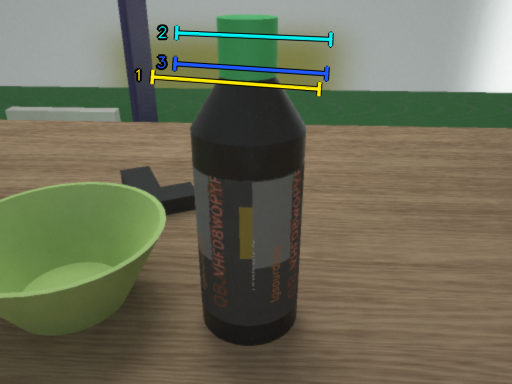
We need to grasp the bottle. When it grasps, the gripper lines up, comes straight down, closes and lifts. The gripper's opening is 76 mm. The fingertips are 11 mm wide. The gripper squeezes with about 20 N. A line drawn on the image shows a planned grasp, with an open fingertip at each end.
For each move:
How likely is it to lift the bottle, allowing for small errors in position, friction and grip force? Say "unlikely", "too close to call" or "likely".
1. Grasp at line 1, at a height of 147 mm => unlikely
